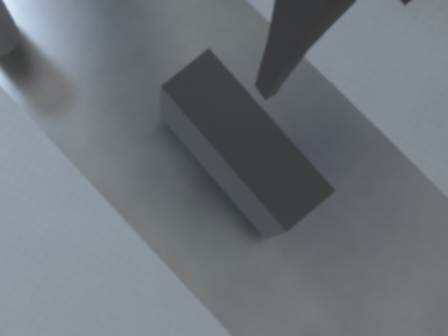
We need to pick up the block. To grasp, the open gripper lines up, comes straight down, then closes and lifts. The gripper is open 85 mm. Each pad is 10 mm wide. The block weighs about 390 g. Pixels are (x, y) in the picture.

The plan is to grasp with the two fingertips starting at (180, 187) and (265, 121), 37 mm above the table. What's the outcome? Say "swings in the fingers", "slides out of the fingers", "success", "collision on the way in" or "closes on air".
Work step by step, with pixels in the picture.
Way in: clear.
The fingers overlap it by 31 mm from their tips.
Width at the pads: 46 mm
Once gripped, the pads press on it head-on.
Weight: about 390 g
Center of mass: (239, 149), 5 mm horizontally from the middle of where it's gripped
The pads can hold that.
Answer: success
